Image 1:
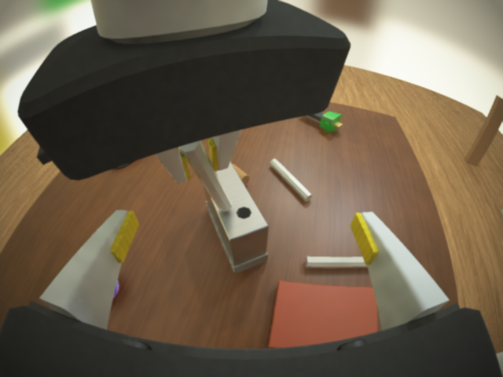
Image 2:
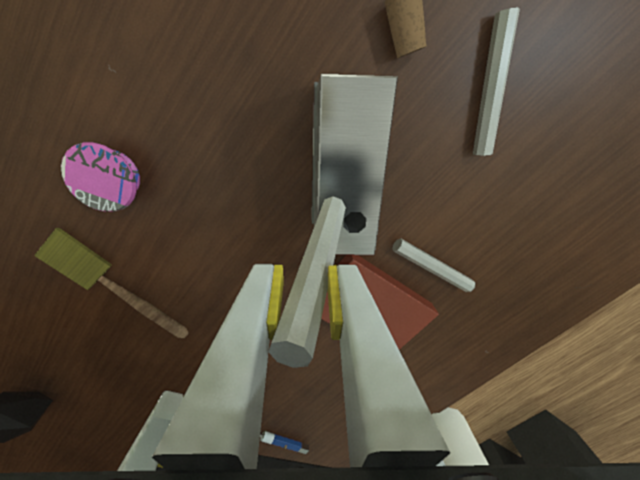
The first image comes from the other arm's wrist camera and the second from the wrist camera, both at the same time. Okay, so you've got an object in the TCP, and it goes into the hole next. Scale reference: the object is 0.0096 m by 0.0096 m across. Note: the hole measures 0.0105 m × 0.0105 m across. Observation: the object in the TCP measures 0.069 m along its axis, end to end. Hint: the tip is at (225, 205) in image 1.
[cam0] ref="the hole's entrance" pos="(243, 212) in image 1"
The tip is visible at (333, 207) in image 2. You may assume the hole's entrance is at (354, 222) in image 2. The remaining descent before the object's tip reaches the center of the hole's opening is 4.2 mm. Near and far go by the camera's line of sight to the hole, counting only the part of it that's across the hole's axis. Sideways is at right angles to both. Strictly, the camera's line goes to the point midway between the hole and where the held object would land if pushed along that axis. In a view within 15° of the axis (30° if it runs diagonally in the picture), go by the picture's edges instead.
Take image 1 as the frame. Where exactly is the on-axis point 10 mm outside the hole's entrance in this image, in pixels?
(243, 203)
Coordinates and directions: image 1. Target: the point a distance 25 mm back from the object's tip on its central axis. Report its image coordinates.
(215, 188)
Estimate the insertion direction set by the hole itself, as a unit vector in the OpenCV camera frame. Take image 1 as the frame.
[0.01, 0.68, 0.73]
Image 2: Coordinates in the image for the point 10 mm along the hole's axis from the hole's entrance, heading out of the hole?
(358, 231)
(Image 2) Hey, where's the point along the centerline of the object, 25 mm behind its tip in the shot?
(323, 240)
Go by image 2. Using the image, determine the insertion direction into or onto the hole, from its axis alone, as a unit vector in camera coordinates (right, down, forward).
[-0.02, -0.41, 0.91]
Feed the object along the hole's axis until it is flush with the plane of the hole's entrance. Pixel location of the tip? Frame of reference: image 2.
(332, 204)
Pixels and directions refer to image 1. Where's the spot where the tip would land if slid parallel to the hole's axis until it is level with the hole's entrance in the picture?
(225, 208)
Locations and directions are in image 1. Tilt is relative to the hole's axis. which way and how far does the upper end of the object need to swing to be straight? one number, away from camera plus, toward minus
+14°
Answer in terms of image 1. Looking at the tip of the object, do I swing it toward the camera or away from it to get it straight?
Toward
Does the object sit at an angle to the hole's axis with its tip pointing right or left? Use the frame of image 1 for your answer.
right
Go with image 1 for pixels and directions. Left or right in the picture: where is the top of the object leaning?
Left
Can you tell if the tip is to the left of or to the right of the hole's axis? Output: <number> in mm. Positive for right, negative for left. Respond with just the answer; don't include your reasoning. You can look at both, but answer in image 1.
-12.7
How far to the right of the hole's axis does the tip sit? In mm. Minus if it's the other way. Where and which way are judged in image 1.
-12.7
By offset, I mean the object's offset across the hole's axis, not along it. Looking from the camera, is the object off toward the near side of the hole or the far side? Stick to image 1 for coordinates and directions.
Far side
